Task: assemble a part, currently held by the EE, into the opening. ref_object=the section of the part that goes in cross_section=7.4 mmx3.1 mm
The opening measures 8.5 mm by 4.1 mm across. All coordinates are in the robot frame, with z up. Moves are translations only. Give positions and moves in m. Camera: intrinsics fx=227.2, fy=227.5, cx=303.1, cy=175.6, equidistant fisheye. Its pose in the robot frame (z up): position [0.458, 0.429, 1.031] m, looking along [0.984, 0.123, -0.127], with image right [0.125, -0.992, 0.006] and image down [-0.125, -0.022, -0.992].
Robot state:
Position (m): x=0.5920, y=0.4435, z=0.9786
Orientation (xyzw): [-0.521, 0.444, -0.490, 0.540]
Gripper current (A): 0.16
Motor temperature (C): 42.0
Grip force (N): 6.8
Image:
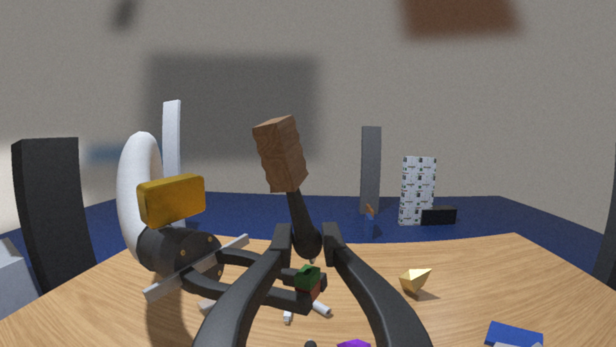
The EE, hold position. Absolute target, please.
x=0.5920, y=0.4435, z=0.9786
